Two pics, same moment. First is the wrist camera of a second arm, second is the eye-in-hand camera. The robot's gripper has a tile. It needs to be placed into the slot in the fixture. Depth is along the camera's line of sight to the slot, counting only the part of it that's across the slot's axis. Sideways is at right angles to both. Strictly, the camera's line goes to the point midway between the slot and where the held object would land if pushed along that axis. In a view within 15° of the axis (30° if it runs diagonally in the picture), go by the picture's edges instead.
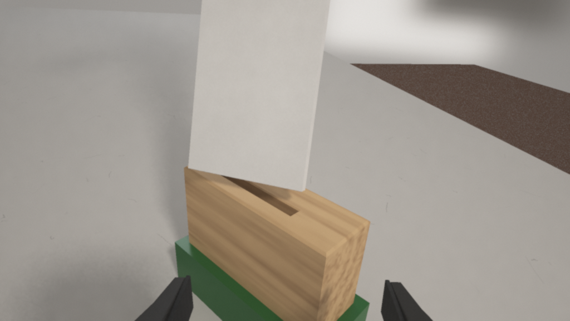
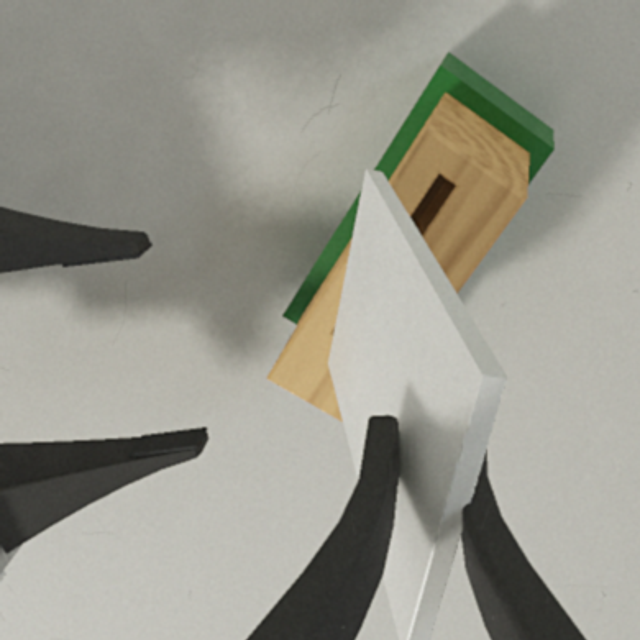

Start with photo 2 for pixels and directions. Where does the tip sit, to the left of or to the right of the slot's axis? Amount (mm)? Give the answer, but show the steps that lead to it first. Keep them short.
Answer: Tip at (353, 271), slot at (391, 263)
Gap along the axis ≈ 7.9 mm
Pushed straight in, it lands at (359, 260)
Its miss has a component of 29.9 px to the left
Scale that way ≈ 4.2 px/mm
Offset = 29.9 / 4.2 = 7.1 mm
Final answer: Left, 7.1 mm

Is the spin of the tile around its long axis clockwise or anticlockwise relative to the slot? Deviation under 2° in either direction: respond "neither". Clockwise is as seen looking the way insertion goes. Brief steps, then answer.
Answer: Across its tip, its midline runs from (346, 270) to (361, 273)
Matched to the slot, that would run from (347, 268) to (360, 275)
So it's rolled about 19° anticlockwise
Final answer: Anticlockwise

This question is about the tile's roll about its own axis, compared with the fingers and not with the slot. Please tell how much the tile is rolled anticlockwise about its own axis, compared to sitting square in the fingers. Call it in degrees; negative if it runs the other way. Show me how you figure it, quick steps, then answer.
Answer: Across its tip, its midline runs from (346, 270) to (361, 273)
Square in the fingers, that would run from (346, 272) to (361, 271)
So it's rolled about 16° clockwise
Final answer: -16

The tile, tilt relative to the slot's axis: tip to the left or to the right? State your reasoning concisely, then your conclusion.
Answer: Tip at (353, 271)
50 mm back along its center line: (391, 370)
If it were straight, that would be at (303, 370)
The difference has a component of 79.6 px to the right
At about 5.46 px/mm, that's 79.6 / 5.46 = 14.6 mm
Its tail end leans asin(14.6 / 50) = 17° that way, so its tip points to the left
Final answer: Left
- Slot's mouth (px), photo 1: (249, 186)
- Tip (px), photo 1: (243, 178)
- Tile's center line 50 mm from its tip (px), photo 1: (257, 45)
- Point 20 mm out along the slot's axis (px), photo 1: (250, 142)
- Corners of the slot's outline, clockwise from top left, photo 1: (207, 166), (216, 163), (299, 210), (290, 215)
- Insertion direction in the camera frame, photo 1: [-0.06, 0.89, 0.45]
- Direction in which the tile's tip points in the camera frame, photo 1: [-0.12, 0.98, 0.15]
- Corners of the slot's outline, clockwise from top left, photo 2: (438, 173), (456, 186), (348, 343), (332, 333)
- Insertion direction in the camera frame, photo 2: [0.01, -0.49, 0.87]
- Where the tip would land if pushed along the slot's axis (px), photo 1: (243, 196)
